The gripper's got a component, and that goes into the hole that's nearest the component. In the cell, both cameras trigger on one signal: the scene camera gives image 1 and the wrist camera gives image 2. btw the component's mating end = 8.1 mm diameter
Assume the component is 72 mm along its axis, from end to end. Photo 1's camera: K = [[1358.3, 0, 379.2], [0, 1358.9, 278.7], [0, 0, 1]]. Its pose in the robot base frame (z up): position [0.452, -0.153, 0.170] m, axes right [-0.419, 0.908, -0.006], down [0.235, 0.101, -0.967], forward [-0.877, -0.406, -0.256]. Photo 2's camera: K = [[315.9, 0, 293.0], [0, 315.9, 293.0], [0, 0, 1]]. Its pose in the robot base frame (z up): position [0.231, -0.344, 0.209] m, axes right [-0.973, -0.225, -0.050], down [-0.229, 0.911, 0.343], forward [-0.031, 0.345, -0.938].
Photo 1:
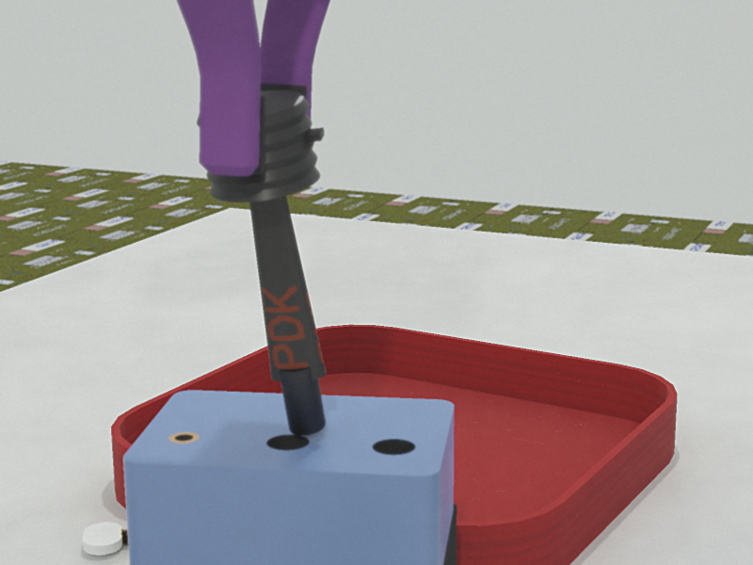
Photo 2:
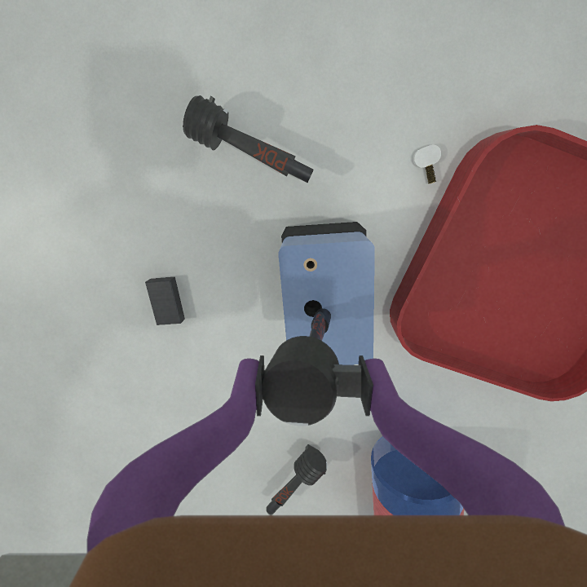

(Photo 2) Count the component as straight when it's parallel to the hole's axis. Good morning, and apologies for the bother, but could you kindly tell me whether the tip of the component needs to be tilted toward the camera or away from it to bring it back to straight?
Toward
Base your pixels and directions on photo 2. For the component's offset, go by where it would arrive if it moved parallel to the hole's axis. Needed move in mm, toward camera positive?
3 mm
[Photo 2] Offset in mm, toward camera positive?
-3 mm
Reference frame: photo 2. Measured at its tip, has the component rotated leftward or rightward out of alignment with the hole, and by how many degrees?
Rightward, 8°
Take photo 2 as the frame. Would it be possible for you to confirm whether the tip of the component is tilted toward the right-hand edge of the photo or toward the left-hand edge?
It is tilted toward the right-hand edge.
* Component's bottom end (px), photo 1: (307, 426)
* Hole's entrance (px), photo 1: (287, 442)
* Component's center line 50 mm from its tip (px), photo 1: (269, 209)
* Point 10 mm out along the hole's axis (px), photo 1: (286, 397)
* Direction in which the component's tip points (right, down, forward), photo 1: [0.13, 0.92, 0.37]
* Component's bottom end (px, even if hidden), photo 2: (323, 315)
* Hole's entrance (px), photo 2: (313, 308)
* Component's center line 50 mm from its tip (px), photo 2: (308, 360)
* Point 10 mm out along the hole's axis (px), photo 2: (313, 316)
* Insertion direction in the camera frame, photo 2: [0.05, -0.34, 0.94]
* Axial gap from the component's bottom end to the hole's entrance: 2 mm
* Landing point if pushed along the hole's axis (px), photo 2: (323, 314)
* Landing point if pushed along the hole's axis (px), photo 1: (307, 434)
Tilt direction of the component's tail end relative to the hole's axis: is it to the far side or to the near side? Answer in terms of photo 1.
Near side
